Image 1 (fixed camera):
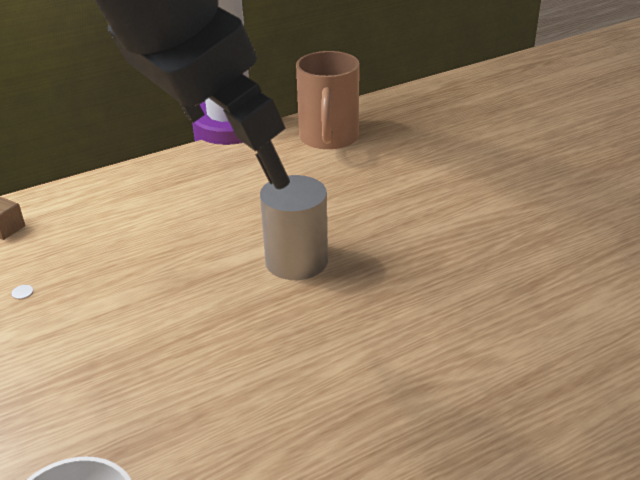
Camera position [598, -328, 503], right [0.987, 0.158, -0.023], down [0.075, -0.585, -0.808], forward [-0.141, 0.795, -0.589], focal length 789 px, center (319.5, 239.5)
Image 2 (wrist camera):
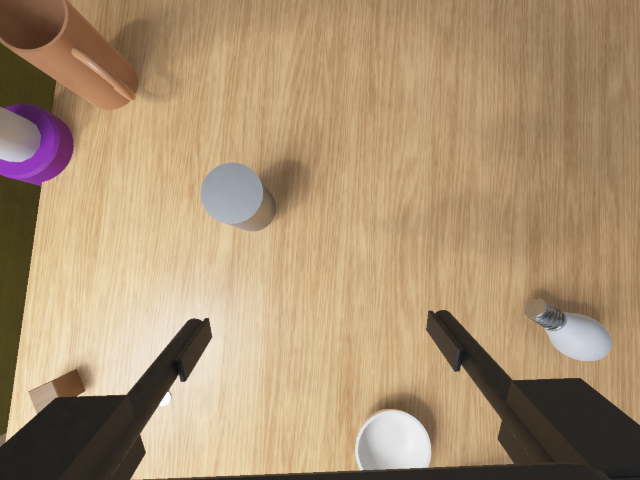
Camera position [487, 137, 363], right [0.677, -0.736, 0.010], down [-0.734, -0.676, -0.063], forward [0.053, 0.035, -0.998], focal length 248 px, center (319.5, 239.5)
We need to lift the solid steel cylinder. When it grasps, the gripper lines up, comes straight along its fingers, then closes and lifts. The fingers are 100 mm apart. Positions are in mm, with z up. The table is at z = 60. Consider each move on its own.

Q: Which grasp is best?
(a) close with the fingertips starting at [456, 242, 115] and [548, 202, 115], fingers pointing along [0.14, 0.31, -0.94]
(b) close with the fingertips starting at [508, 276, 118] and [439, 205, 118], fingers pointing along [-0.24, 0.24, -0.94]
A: (b)
